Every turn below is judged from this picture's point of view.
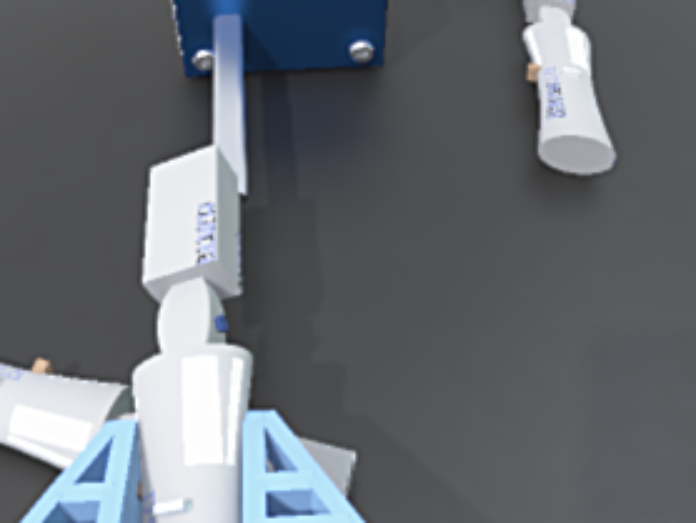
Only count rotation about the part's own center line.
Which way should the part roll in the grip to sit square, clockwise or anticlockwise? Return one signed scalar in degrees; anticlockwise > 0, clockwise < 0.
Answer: -19
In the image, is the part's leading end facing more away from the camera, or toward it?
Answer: away
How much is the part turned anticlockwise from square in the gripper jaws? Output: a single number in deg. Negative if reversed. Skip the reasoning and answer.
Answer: +19
